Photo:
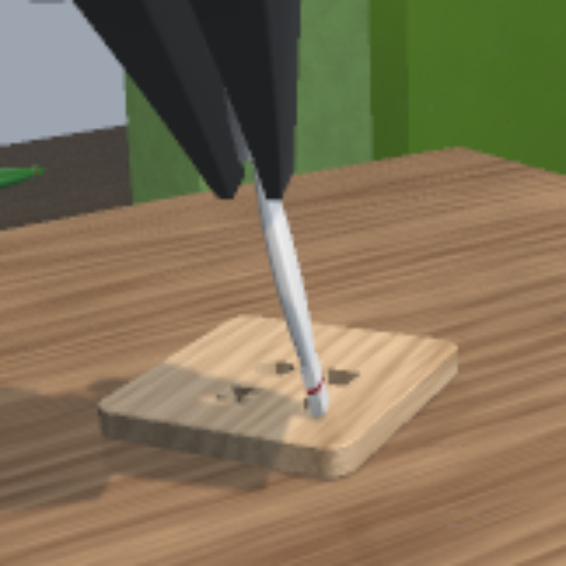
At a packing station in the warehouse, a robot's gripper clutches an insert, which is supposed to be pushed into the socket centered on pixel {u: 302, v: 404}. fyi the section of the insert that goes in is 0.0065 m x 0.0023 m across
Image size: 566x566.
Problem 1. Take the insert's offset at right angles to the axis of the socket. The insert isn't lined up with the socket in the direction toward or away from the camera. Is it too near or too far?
Too near
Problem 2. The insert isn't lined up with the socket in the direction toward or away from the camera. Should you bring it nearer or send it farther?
Farther
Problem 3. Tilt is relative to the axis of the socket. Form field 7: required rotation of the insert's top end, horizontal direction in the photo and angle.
Right, 10.7°
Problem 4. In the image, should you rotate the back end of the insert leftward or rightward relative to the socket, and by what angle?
Rightward, 10.7°
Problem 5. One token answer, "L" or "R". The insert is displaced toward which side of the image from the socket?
R
